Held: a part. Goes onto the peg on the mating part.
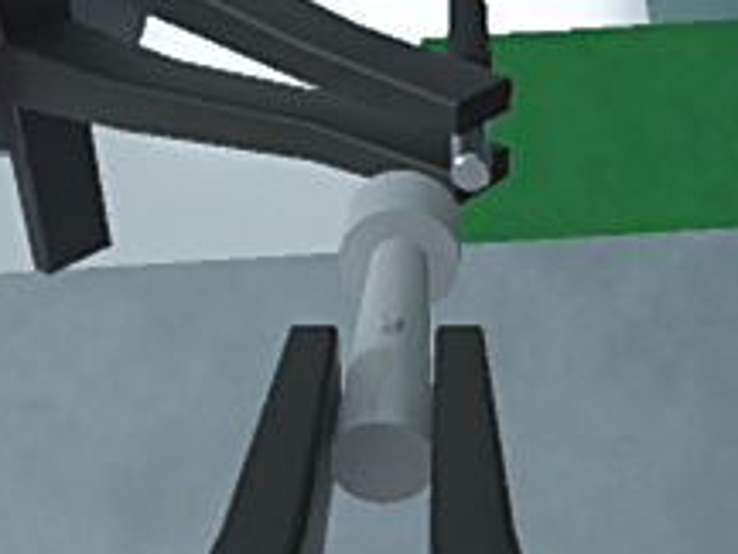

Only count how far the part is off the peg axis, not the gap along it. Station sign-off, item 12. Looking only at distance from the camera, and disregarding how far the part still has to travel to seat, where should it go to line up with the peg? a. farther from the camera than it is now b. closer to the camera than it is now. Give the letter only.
b
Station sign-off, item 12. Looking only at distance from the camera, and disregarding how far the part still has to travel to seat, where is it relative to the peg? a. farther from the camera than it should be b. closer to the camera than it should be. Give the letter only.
a
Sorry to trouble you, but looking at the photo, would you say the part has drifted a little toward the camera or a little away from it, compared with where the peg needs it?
away
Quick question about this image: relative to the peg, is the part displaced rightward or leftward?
It's displaced leftward.
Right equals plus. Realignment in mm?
8.8 mm
